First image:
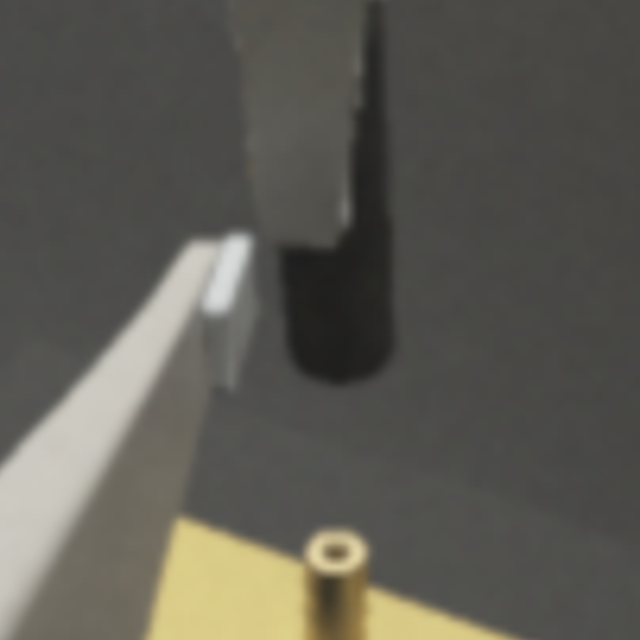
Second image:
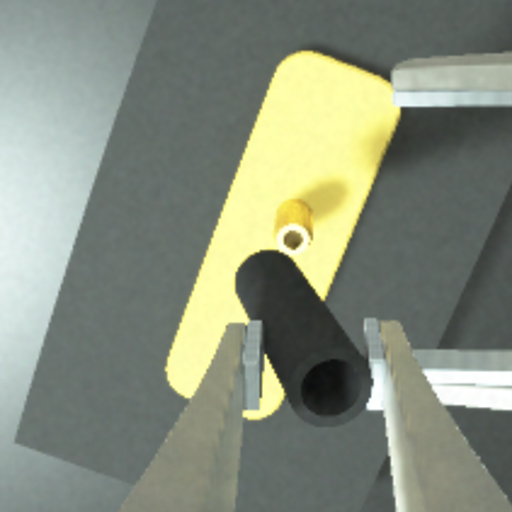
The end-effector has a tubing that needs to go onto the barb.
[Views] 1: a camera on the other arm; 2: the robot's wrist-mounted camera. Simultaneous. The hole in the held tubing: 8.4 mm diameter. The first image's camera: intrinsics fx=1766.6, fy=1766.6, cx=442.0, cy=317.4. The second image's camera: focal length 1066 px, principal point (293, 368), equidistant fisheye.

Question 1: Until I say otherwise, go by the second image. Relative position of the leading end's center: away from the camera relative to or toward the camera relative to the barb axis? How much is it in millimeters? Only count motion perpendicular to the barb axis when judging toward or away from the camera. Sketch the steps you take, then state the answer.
The second image: leading end at (267, 281), barb at (292, 239)
The first image: leading end at (341, 346), barb at (335, 552)
Let g be the gap along the axis, d the offset away from the second image's camera, and s the offset to the right in the second image
s ≈ -4.1 mm
In the second image it looks 7.3 mm out along the axis: 0.27 g + 0.96 d + 0.03 s = 7.3
In the first image it looks 22.1 mm out along the axis: 0.75 g + 0.14 d - 0.65 s = 22.1
Solving: g = 25.8 mm, d = 0.5 mm
Answer: Away, 0.5 mm
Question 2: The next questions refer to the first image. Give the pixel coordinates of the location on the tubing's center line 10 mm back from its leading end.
(337, 282)
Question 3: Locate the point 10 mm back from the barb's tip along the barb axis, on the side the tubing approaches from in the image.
(336, 484)
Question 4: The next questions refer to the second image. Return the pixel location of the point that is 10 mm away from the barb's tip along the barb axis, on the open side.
(292, 254)
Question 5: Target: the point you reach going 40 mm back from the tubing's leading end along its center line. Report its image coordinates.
(322, 374)
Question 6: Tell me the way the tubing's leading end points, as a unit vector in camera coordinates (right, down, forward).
[-0.21, -0.39, 0.89]
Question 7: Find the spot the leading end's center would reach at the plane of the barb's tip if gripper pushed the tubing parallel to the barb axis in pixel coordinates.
(271, 240)
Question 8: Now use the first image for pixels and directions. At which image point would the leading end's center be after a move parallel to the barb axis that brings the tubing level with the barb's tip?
(339, 528)
